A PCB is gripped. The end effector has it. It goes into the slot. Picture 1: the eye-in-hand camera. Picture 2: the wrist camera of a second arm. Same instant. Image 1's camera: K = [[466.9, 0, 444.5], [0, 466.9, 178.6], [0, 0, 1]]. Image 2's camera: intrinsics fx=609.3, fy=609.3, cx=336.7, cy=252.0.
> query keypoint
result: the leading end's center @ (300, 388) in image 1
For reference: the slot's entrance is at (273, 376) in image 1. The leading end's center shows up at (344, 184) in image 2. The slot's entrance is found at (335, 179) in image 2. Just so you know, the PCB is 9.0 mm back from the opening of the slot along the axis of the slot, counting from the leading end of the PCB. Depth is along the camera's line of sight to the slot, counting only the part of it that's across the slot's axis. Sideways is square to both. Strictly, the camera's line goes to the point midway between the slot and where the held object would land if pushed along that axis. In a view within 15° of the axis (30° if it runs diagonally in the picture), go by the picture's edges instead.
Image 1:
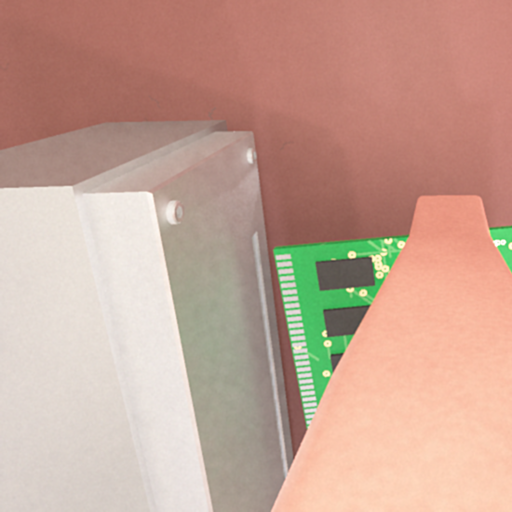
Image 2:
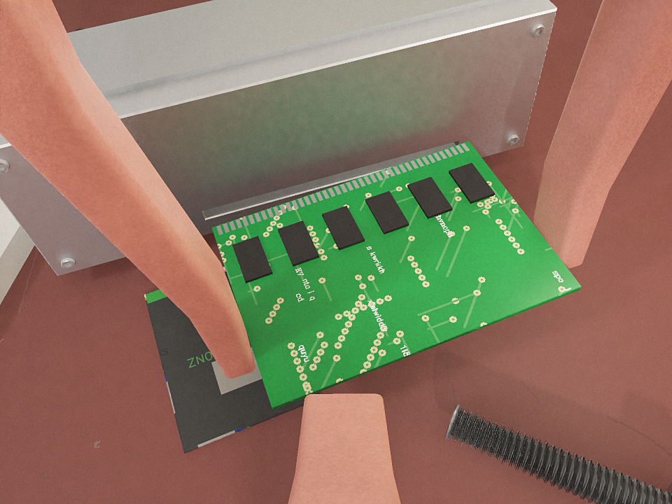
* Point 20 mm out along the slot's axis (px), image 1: (342, 372)
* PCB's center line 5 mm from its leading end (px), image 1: (318, 386)
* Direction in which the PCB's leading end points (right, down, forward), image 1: [-0.99, 0.08, -0.06]
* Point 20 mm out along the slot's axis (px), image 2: (355, 222)
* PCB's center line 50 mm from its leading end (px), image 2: (413, 309)
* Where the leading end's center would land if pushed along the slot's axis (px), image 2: (336, 165)
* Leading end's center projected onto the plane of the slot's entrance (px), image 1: (266, 390)
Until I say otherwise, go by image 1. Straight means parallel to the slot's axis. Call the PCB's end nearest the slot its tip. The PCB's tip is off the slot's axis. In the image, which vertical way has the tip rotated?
Down
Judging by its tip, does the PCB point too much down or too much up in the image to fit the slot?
down
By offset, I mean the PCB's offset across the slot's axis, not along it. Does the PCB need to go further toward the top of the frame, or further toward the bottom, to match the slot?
Further toward the top
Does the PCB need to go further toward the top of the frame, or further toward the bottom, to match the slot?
Further toward the top
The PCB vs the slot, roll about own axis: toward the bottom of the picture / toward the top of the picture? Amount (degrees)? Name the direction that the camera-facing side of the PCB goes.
Down, 1.2°
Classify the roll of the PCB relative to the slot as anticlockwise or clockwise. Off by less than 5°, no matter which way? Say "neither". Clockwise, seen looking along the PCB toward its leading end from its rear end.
neither
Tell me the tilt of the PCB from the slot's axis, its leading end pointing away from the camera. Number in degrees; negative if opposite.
2.2
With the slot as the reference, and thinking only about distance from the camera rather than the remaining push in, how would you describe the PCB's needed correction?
Further from the camera
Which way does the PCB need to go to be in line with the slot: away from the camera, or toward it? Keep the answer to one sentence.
It needs to go away from the camera.
